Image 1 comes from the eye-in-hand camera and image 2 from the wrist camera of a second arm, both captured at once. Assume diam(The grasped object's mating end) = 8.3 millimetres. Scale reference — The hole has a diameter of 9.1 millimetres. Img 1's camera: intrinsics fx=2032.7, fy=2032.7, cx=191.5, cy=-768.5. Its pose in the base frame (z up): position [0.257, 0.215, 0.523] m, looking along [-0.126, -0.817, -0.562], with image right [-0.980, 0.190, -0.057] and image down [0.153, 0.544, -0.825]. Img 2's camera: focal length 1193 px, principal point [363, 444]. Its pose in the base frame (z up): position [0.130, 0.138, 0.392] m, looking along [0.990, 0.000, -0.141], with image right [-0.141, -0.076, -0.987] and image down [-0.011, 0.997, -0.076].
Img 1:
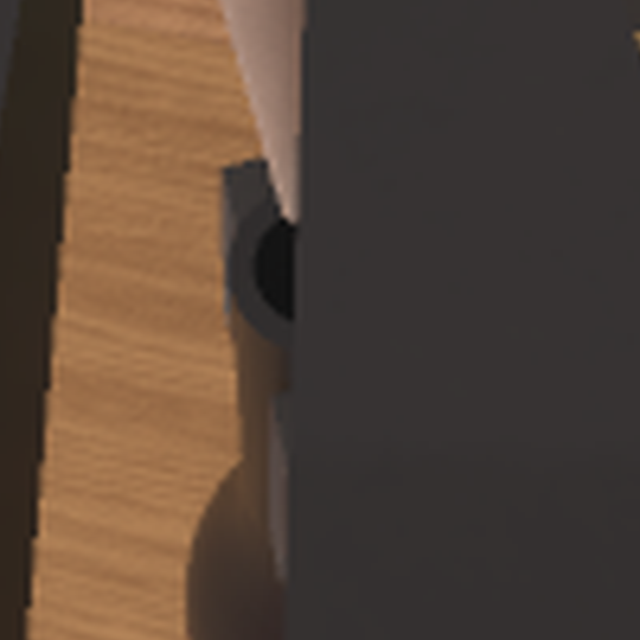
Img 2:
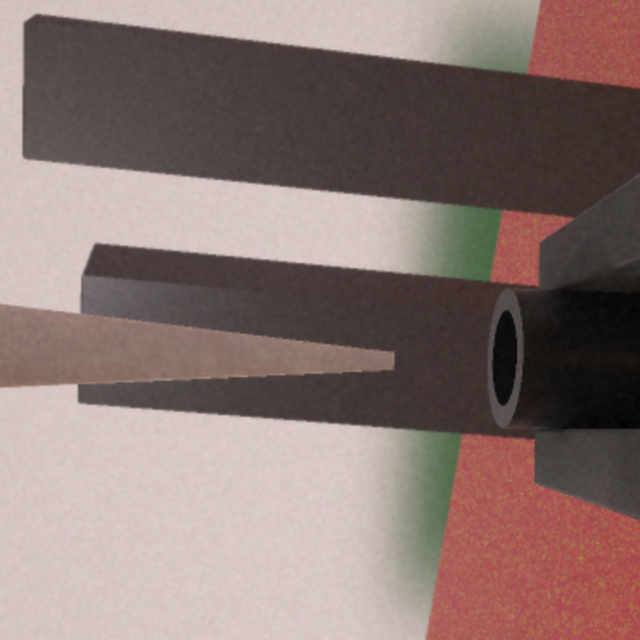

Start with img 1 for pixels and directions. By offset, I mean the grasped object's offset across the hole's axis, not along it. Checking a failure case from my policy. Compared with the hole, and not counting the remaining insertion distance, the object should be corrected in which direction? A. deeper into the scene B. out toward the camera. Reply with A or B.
A

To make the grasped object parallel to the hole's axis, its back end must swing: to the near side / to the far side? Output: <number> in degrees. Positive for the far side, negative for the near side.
0

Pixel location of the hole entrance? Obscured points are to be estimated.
[310, 266]

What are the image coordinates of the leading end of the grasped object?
[293, 210]

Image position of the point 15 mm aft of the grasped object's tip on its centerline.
[281, 105]

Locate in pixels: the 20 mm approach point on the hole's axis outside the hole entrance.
[307, 134]

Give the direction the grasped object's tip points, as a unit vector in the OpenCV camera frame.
[0.09, 0.79, 0.60]

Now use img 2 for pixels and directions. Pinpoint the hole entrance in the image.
[504, 358]

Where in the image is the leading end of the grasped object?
[393, 361]

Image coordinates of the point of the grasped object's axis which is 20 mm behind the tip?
[179, 352]

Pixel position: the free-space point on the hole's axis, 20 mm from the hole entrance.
[293, 351]

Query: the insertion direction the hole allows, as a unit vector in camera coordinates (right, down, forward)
[0.99, 0.02, 0.14]

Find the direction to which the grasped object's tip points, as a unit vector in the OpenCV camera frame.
[0.99, 0.03, 0.10]

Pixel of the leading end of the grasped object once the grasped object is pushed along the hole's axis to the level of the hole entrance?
[500, 364]

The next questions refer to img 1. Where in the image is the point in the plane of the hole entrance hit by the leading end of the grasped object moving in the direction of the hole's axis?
[295, 277]

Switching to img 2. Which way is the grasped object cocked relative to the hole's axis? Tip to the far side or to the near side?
Near side

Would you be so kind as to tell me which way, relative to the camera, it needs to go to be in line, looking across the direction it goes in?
Toward the camera
